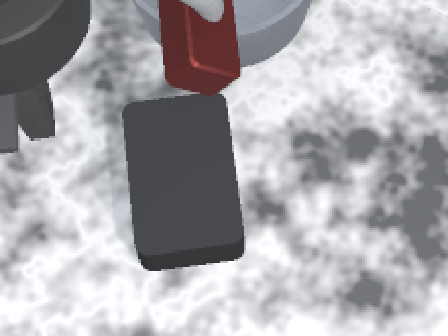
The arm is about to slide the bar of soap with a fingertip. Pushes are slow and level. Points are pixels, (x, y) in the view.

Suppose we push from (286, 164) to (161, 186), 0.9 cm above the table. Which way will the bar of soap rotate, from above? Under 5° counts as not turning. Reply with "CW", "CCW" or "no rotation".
no rotation
